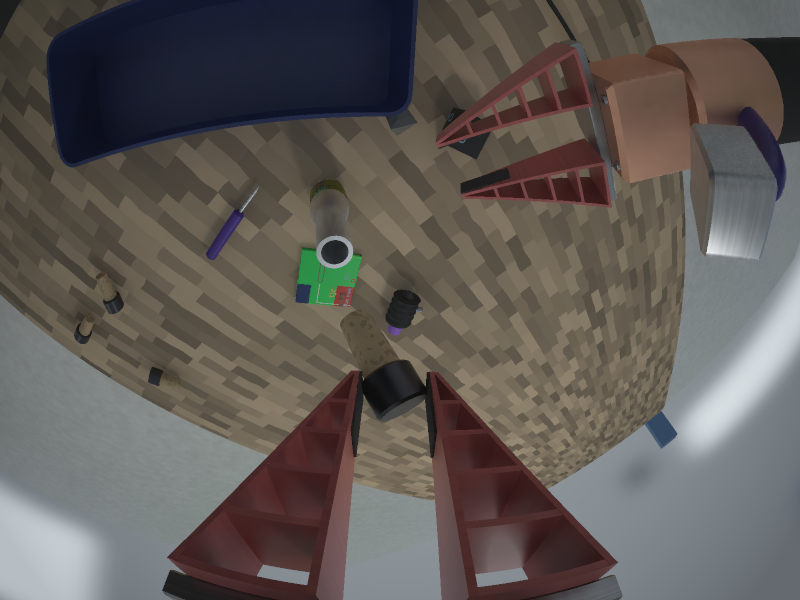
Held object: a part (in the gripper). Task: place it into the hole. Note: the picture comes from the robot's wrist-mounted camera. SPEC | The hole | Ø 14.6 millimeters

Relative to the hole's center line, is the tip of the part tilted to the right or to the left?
left

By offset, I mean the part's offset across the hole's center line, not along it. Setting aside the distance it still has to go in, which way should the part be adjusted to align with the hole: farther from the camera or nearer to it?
Farther

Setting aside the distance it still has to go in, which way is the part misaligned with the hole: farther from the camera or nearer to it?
Nearer

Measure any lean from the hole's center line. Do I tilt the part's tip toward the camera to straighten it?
No.

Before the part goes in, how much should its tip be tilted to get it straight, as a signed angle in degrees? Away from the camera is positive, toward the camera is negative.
+20°
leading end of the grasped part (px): [354, 319]
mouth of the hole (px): [334, 252]
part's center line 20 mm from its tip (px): [378, 363]
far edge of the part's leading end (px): [354, 327]
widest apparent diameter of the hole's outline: 28 px
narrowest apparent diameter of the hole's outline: 24 px
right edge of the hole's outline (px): [348, 250]
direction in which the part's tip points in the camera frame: [-0.48, -0.75, 0.46]
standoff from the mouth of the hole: 60.4 mm
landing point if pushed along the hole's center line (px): [341, 245]
